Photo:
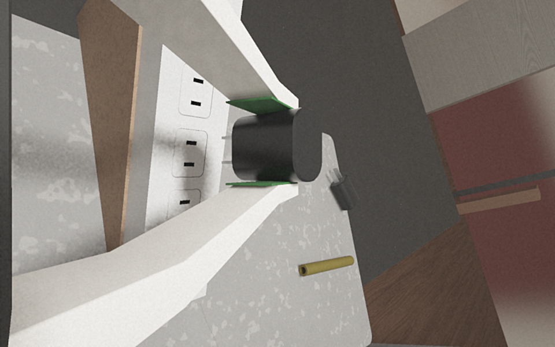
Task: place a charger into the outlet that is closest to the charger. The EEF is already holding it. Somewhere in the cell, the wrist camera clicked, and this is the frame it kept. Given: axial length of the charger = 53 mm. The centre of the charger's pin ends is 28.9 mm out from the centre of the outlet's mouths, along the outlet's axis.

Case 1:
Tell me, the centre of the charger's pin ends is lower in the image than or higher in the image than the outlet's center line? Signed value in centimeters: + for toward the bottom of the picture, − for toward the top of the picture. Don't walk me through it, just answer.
-0.62

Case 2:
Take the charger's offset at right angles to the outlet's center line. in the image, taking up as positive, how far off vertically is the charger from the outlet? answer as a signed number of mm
+6.2 mm

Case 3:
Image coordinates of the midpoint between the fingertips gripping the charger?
(277, 147)

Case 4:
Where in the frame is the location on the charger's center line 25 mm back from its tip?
(260, 148)

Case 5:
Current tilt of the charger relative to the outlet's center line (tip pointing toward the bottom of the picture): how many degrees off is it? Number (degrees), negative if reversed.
10

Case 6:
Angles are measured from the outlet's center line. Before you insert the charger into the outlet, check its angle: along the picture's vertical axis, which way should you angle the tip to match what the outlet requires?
Up

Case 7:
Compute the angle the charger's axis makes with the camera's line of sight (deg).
41°

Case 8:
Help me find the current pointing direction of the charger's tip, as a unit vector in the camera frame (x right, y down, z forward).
[-0.75, 0.00, 0.66]

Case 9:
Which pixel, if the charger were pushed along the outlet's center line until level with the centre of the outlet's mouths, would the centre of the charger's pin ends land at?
(192, 143)

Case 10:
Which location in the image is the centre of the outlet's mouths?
(190, 153)

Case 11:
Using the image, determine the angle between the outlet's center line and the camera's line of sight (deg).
37°

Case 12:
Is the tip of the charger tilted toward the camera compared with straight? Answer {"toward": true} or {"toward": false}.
{"toward": false}

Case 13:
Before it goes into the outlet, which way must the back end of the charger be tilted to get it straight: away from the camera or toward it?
The back end must be tilted 3° away from the camera.

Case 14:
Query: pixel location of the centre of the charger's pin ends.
(225, 150)
